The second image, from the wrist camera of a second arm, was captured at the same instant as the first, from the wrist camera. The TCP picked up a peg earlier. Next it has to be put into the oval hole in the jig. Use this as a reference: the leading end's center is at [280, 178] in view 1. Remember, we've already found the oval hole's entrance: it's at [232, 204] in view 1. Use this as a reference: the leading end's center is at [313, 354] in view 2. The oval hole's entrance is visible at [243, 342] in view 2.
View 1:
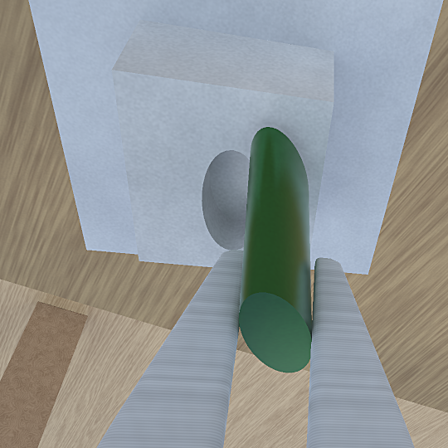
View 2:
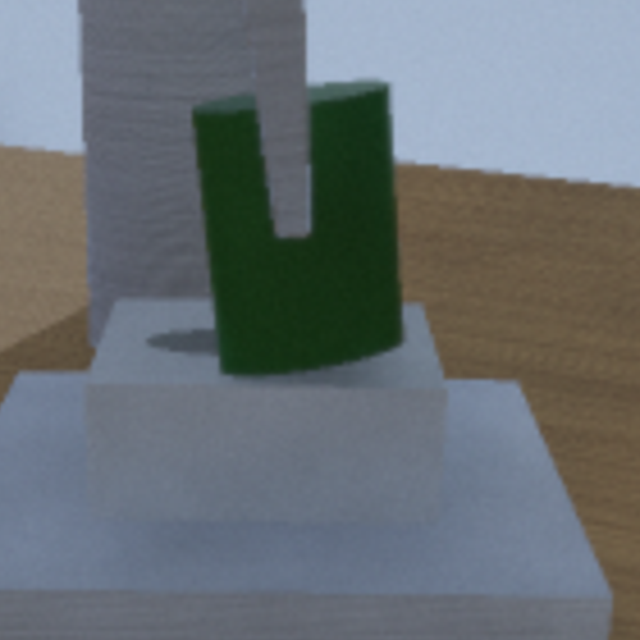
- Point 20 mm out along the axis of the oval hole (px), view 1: [219, 271]
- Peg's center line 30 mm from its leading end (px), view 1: [278, 297]
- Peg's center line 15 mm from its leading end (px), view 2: [305, 257]
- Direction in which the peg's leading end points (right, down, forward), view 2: [0.07, 0.92, 0.39]
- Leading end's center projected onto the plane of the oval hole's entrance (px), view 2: [313, 366]
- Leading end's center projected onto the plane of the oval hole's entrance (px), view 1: [281, 172]
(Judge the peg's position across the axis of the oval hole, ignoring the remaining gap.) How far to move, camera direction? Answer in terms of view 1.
11 mm away from the camera.
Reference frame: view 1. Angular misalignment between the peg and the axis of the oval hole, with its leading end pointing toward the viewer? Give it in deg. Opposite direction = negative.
+6
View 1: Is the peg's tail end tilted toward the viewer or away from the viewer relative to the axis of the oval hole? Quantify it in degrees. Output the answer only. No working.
Away, 6°
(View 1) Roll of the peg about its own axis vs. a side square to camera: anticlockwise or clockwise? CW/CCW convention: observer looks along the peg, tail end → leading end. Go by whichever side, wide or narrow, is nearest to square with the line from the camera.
Anticlockwise
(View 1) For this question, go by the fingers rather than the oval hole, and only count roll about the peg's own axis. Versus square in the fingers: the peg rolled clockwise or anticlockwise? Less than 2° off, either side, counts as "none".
Anticlockwise
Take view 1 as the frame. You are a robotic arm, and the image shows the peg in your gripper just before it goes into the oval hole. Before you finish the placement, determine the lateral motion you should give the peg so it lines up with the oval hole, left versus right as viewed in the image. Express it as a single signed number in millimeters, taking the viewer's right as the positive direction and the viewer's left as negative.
-9 mm
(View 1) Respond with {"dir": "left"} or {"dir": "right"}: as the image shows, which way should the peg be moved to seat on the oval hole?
{"dir": "left"}
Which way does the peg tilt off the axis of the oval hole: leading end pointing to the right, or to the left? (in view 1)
Left
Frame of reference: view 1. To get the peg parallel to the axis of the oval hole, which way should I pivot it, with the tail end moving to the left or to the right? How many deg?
Left, 4°
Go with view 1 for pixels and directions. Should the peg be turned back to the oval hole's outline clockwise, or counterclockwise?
clockwise
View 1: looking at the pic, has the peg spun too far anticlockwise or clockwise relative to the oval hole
anticlockwise
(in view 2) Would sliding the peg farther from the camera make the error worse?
No
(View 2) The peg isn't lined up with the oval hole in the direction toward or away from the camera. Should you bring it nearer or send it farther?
Farther
